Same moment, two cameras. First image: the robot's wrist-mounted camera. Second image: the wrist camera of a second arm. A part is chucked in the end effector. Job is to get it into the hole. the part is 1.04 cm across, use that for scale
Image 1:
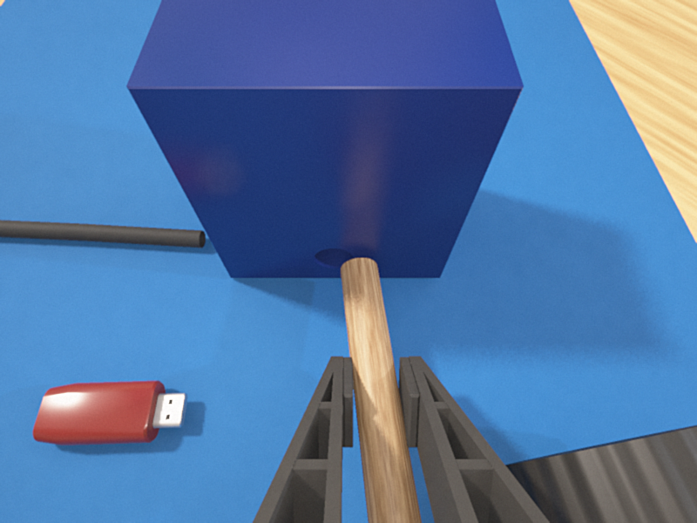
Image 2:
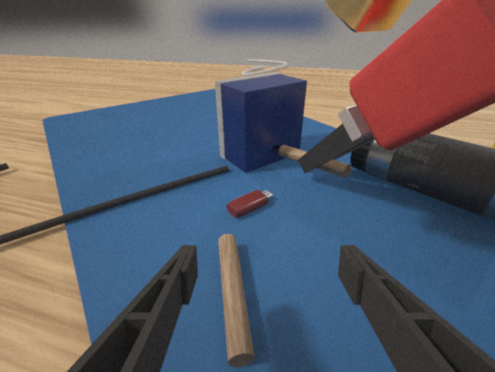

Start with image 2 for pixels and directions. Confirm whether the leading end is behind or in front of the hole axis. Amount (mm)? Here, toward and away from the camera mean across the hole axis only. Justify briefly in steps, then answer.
Image 2: leading end at [282, 150], hole at [274, 150]
Image 1: leading end at [358, 268], hole at [333, 258]
Let g be the gap along the axis, d the offset away from image 2's camera, and s the offset downward in image 2
s ≈ -3.4 mm
In image 2 it looks 6.2 mm out along the axis: 0.74 g + 0.68 d + 0.01 s = 6.2
In image 1 it looks 7.1 mm across the axis (right is positive): 0.83 d - 0.55 s = 7.1
Solving: g = 2.6 mm, d = 6.3 mm
Final answer: Behind, 6.3 mm

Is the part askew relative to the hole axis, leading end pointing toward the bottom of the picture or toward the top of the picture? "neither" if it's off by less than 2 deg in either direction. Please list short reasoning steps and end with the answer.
Leading end at [282, 150]
50 mm back along its center line: [330, 165]
If it were straight, that would be at [325, 173]
The difference has a component of 9.1 px toward the top of the picture
At about 1.31 px/mm, that's 9.1 / 1.31 = 6.9 mm
Its rear end leans asin(6.9 / 50) = 8° that way, so its leading end points toward the bottom of the picture
Final answer: Down

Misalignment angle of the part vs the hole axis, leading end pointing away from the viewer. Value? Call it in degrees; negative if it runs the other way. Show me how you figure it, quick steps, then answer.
If it were straight, the part would be seen about 49° from end-on
It's seen about 51° from end-on
Its rear end leans 51 - 49 = 2° away from the viewer, so its leading end points toward the viewer
Final answer: -2
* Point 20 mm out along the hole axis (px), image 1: [332, 325]
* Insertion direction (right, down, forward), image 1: [0.00, -0.87, 0.50]
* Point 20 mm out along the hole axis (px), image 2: [290, 159]
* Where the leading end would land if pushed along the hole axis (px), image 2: [280, 149]
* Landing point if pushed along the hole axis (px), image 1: [358, 260]

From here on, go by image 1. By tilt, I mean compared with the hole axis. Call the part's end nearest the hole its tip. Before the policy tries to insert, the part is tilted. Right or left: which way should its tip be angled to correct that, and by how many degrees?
Right, 6 degrees

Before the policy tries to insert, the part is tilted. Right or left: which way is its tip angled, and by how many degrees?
Left, 6 degrees

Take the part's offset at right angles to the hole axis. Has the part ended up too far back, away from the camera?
Yes
